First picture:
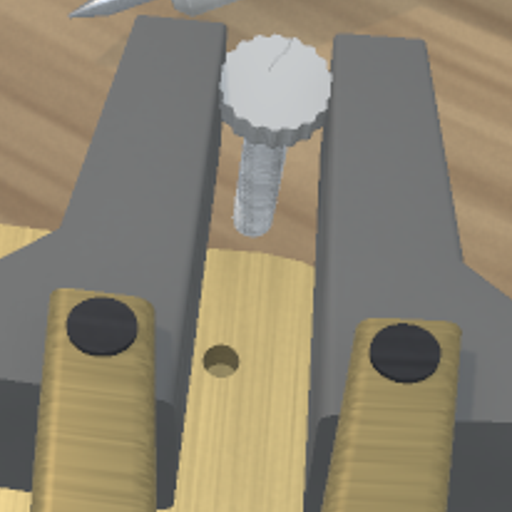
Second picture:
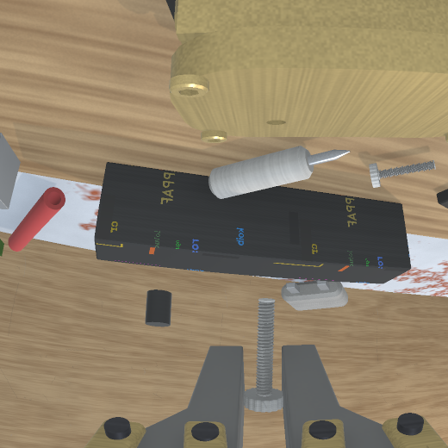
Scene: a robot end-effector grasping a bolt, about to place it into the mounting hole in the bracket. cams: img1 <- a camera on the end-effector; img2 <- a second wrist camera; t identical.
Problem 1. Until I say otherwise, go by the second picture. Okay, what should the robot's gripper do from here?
Tilt the bolt's back end 2° to the right, pivoting on its tip. Shift the bolt 2.6 mm to the right. Then slide it straight in.
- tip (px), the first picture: (252, 220)
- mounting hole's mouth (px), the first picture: (221, 361)
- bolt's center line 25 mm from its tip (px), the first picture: (274, 87)
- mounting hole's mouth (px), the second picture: (276, 122)
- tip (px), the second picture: (266, 299)
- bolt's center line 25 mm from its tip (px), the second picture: (263, 401)
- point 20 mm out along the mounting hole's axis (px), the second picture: (277, 208)
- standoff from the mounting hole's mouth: 40.8 mm
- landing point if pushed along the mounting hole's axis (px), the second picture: (264, 122)
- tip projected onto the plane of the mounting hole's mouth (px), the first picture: (242, 360)
